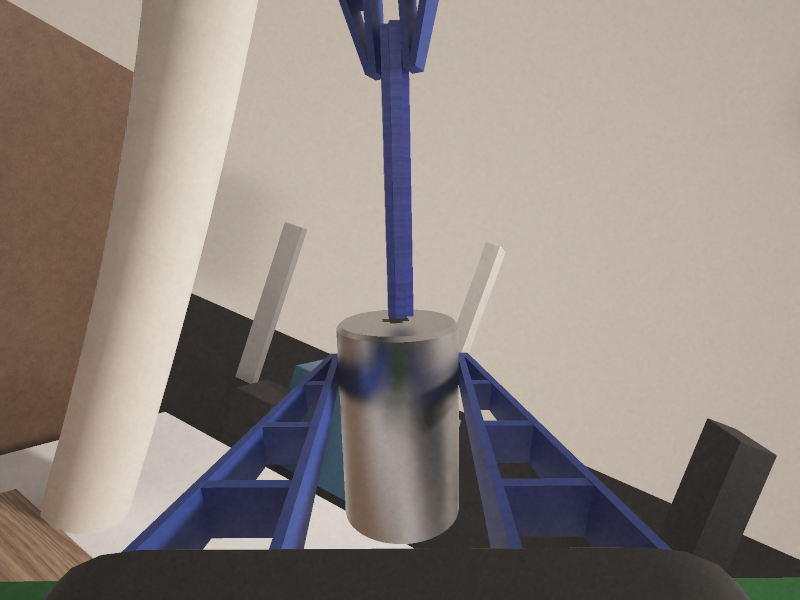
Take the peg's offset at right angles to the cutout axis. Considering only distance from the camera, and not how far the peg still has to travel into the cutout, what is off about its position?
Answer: It is too close to the camera

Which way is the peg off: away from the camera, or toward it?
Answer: toward

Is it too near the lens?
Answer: Yes

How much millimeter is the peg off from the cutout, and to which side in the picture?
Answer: 1.6 mm to the right

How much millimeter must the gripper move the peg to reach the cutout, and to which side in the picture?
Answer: 1.6 mm to the left
